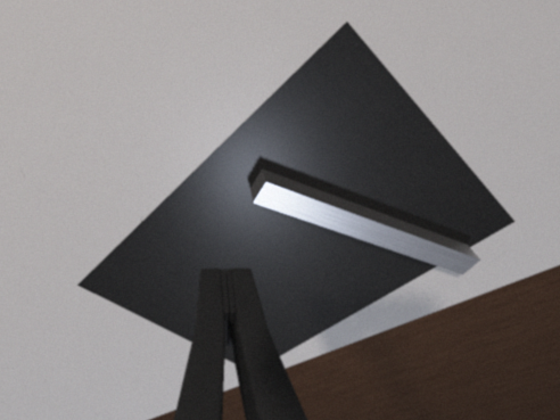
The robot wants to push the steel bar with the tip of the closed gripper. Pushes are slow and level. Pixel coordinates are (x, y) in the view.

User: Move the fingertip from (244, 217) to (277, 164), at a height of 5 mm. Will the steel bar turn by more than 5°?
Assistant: Yes.
